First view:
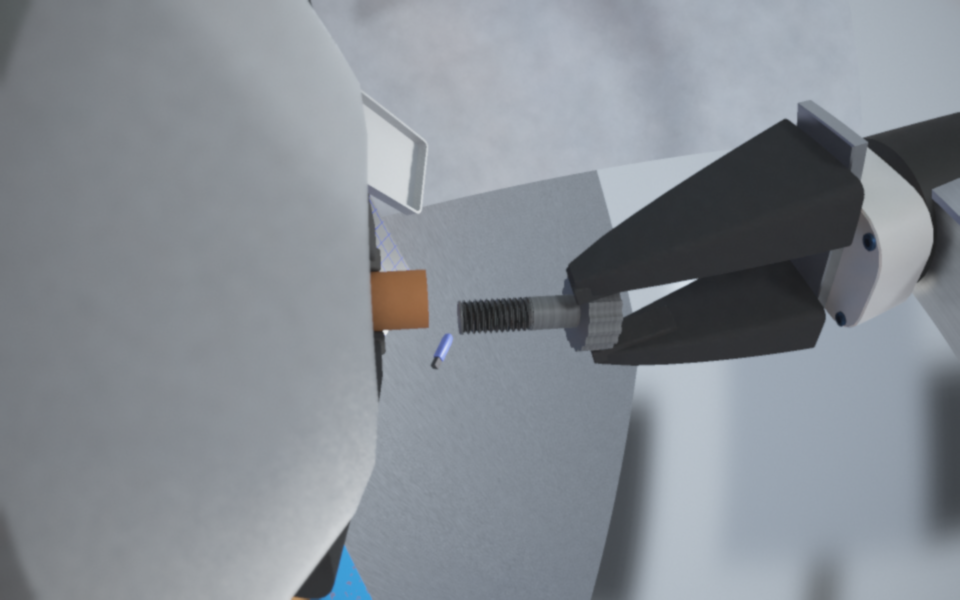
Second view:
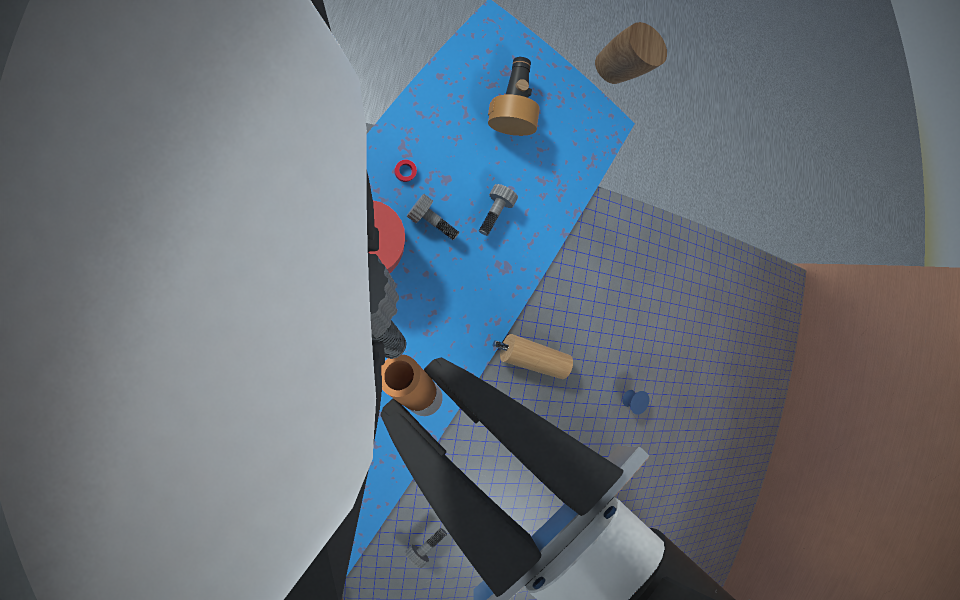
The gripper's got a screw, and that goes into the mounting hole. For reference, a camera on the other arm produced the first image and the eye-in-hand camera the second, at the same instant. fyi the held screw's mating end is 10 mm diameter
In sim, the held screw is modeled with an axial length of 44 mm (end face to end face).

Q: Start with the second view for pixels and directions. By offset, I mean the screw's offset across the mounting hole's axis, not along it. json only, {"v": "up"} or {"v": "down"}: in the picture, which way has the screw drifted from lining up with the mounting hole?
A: {"v": "up"}
